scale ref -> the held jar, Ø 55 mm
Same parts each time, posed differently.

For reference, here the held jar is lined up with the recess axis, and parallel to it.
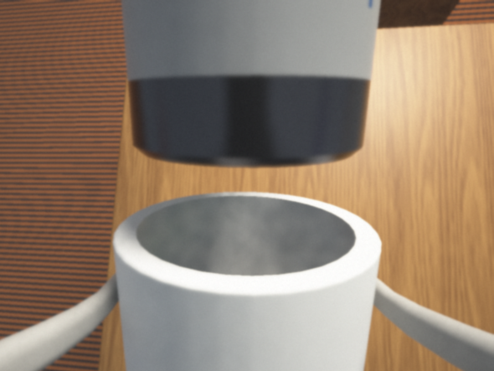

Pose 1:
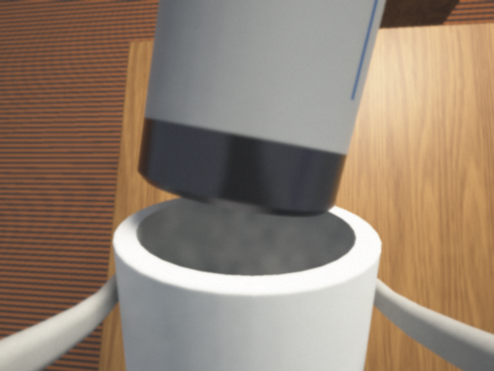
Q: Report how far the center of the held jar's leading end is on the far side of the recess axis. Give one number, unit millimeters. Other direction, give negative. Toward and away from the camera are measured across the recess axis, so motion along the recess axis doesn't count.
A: 7.8
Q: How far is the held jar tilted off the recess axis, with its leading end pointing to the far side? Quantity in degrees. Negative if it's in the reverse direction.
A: -6
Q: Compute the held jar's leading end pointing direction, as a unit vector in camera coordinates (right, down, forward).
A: [-0.18, 0.97, 0.19]

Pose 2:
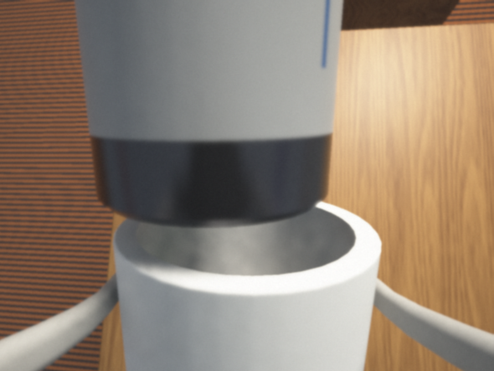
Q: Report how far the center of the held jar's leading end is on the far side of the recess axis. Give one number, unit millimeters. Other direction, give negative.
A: -3.6
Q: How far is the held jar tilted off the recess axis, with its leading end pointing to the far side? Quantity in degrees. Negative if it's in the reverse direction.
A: -1
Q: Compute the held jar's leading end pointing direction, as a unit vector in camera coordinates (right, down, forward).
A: [0.01, 0.97, 0.26]

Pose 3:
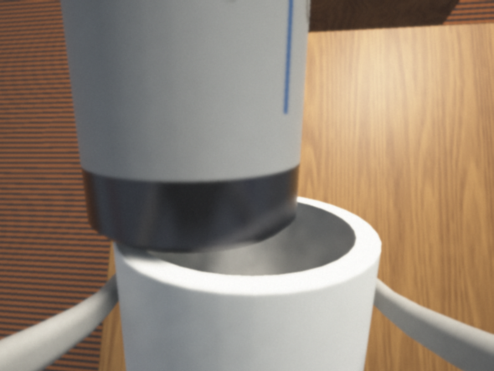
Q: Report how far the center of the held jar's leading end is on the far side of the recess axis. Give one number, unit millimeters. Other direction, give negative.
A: 3.4
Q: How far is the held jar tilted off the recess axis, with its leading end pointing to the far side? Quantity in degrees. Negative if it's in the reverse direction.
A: 0
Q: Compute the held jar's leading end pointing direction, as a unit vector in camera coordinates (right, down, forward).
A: [0.00, 0.96, 0.28]

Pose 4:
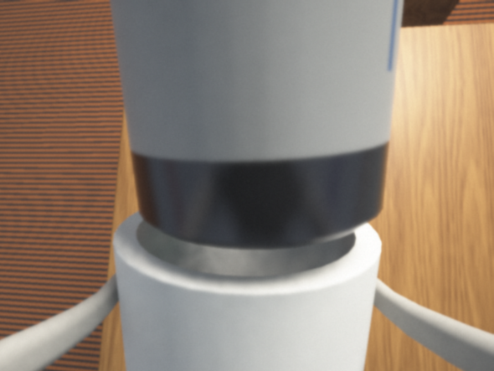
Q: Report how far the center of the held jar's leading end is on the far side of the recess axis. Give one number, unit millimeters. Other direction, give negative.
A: -7.7
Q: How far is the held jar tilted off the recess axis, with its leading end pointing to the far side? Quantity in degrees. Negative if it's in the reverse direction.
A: 1
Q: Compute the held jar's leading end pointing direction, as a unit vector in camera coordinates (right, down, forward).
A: [0.05, 0.95, 0.30]

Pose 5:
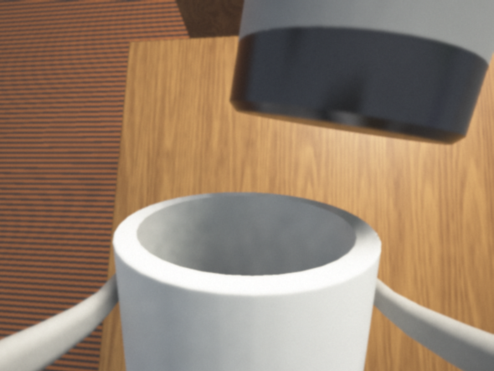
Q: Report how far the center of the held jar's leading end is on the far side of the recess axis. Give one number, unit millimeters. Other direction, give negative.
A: 5.8
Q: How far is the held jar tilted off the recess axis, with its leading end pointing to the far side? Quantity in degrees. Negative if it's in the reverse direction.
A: -5
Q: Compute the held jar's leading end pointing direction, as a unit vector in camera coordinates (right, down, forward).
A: [-0.16, 0.96, 0.23]

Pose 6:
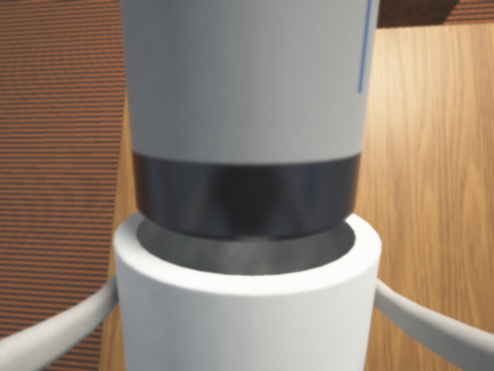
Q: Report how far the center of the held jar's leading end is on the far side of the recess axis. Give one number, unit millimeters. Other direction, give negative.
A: -0.3
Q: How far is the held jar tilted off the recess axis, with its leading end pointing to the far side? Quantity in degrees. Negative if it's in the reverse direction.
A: 0
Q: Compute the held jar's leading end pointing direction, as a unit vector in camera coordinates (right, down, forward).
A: [0.00, 0.96, 0.28]

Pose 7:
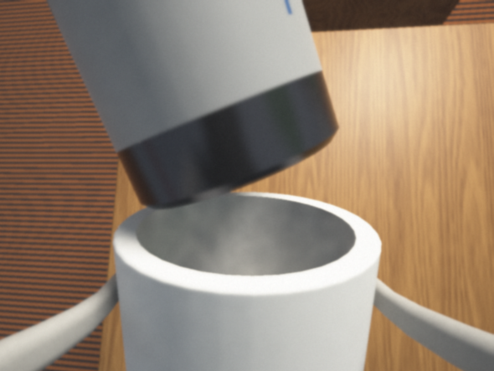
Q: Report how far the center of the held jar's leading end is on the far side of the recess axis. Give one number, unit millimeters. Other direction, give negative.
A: 4.7
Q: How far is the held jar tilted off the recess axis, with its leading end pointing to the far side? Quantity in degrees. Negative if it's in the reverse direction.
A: -2
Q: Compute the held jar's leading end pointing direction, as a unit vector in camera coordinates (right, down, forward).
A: [0.36, 0.91, 0.22]
